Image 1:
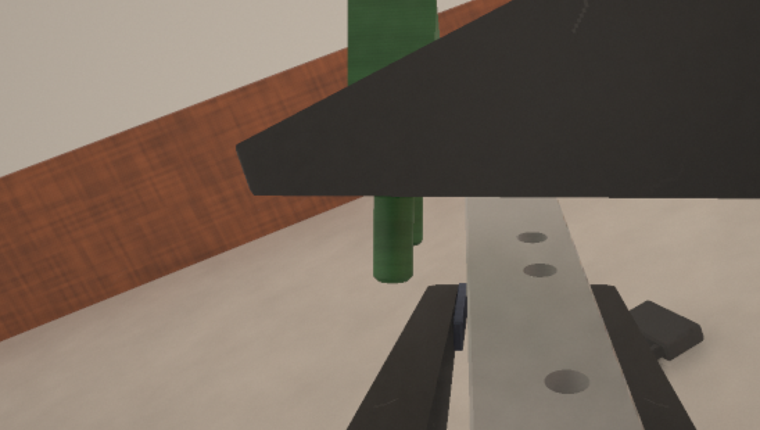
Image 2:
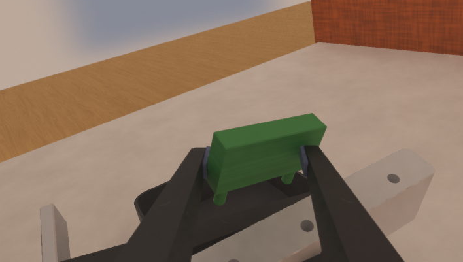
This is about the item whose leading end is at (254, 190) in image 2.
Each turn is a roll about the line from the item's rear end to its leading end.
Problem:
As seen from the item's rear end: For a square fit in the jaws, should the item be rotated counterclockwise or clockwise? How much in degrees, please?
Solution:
clockwise, 31°

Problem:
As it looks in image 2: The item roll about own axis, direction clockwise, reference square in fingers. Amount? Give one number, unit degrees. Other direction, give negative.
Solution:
-31
